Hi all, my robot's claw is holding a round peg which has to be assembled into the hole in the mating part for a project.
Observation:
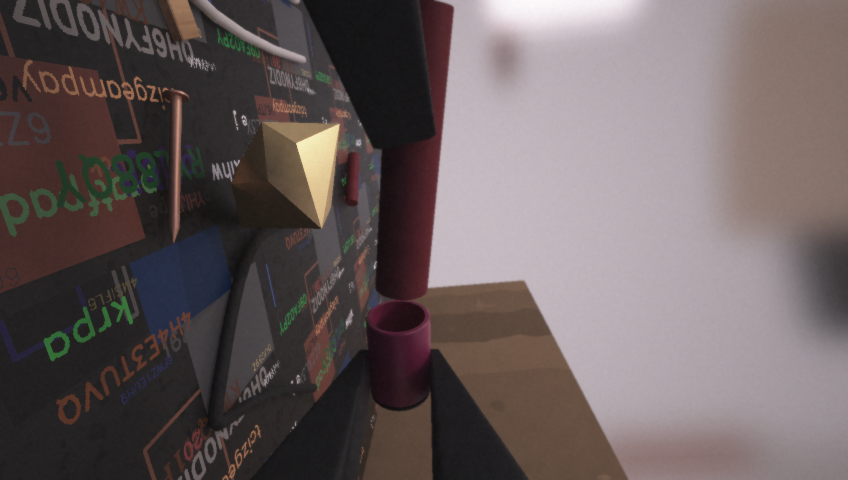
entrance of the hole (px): (398, 315)
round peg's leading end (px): (401, 287)
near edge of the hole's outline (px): (398, 331)
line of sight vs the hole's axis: 57°
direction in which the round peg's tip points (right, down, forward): [-0.08, 0.94, 0.34]
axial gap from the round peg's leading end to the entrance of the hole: 10.3 mm
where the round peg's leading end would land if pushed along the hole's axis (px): (402, 317)

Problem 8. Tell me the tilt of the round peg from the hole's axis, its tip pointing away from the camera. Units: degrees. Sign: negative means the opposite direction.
-2

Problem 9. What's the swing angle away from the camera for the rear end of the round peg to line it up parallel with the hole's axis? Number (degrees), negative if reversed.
-2

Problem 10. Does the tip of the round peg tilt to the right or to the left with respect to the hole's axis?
left

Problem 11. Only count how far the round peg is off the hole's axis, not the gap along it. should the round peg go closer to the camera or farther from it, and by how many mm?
farther from the camera, 1.0 mm
